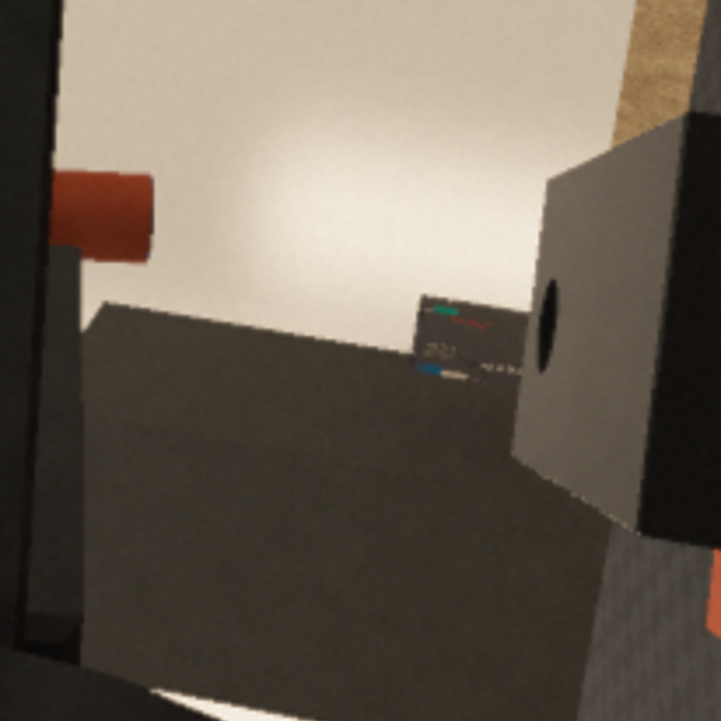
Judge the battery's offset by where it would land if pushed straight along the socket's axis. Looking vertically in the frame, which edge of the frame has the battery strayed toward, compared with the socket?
The top edge
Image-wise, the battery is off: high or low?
High
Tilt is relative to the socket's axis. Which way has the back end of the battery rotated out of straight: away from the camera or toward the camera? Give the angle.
Toward the camera, 10°
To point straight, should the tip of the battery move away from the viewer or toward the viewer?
toward
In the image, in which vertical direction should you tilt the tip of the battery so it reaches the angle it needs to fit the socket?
Down
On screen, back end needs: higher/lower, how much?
Higher, 6°
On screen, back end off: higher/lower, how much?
Lower, 6°
